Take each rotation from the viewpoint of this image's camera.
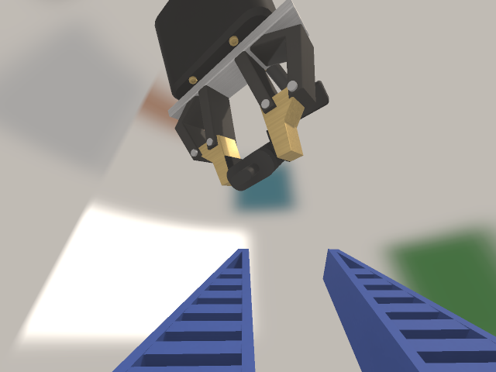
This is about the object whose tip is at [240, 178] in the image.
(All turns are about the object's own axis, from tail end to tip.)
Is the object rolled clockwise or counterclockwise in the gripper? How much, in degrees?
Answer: Counterclockwise, 5 deg
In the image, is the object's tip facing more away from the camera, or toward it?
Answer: Toward
